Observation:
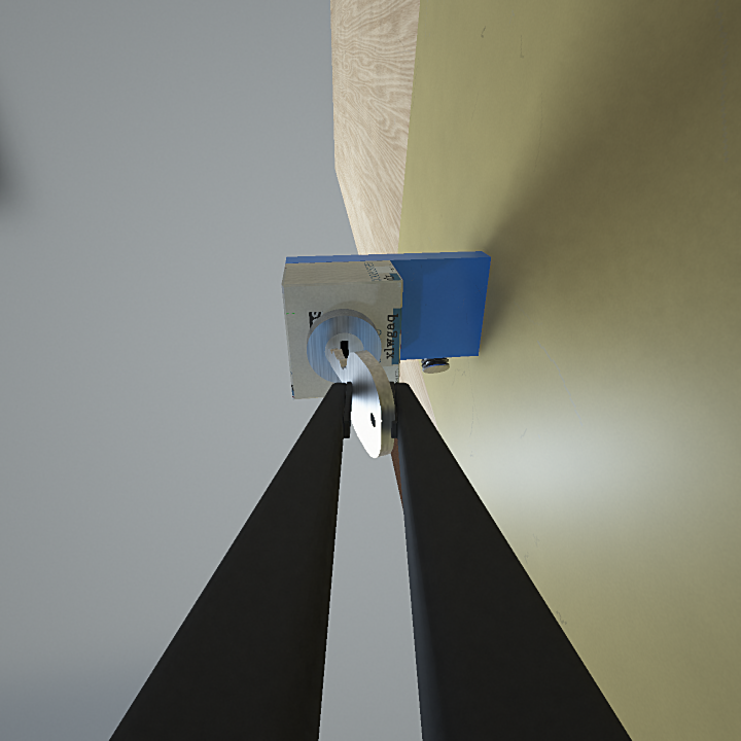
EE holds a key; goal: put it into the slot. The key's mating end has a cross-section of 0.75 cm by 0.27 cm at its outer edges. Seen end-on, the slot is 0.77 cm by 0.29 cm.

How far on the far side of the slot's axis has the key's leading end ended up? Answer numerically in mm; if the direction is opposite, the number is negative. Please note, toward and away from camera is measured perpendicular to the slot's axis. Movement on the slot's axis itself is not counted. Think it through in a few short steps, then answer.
Tip at (331, 351), slot at (344, 350)
Gap along the axis ≈ 3.8 mm
Pushed straight in, it lands at (331, 346)
Its miss has a component of 6.3 px towards the camera
Scale that way ≈ 2.63 px/mm
Offset = 6.3 / 2.63 = 2.4 mm
So: -2.4
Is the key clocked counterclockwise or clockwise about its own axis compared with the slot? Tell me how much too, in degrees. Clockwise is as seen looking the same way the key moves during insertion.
0 degrees
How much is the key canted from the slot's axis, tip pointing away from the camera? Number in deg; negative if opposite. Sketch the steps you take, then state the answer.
Tip at (331, 351)
30 mm back along its center line: (362, 394)
If it were straight, that would be at (336, 397)
The difference has a component of 2.7 px away from the camera
At about 3.09 px/mm, that's 2.7 / 3.09 = 0.9 mm
Its rear end leans asin(0.9 / 30) = 2° that way, so its tip points towards the camera
So: -2
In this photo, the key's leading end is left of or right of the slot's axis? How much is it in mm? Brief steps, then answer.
Tip at (331, 351), slot at (344, 350)
Gap along the axis ≈ 3.8 mm
Pushed straight in, it lands at (331, 346)
Its miss has a component of 12.6 px left
Scale that way ≈ 2.91 px/mm
Offset = 12.6 / 2.91 = 4.3 mm
So: 4.3 mm left
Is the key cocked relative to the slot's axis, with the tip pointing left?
Yes
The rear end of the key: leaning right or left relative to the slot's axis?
Right
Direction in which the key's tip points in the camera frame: [-0.36, -0.44, 0.82]
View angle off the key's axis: 30 degrees
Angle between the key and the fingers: 21 degrees
